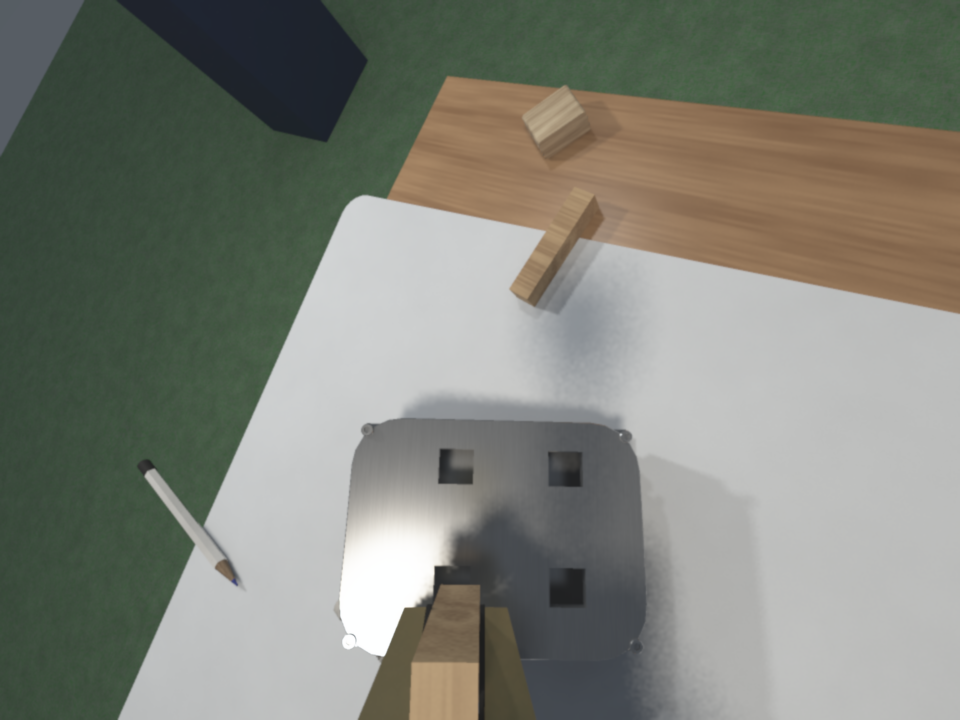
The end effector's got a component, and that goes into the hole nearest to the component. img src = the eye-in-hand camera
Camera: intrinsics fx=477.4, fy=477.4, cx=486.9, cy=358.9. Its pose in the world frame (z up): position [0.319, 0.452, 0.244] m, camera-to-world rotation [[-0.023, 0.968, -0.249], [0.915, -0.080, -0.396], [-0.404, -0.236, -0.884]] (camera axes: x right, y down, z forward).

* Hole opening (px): [451, 585]
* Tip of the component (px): [460, 606]
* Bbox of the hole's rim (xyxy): [432, 565, 470, 606]
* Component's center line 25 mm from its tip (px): [455, 630]
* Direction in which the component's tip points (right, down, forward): [-0.01, 0.23, 0.97]
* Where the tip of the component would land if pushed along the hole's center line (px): [462, 589]
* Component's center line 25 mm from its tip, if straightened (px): [457, 628]
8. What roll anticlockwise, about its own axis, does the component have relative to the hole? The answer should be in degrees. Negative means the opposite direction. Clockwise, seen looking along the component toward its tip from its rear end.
0.9
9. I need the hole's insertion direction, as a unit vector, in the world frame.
[0.00, -0.42, -0.91]
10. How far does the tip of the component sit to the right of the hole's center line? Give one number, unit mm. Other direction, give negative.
4.1
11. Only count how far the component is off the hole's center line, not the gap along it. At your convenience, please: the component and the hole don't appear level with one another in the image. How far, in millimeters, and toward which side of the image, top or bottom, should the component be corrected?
Toward the top, 1.4 mm
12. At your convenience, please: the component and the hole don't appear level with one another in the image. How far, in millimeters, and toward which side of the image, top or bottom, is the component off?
Toward the bottom, 1.4 mm
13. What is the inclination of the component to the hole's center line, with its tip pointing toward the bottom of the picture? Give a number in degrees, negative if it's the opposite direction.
-1.0
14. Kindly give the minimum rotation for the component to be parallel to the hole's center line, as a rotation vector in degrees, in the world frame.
[-1, -1, 0]
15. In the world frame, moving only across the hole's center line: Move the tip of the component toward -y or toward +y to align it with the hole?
-y
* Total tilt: 1.3°
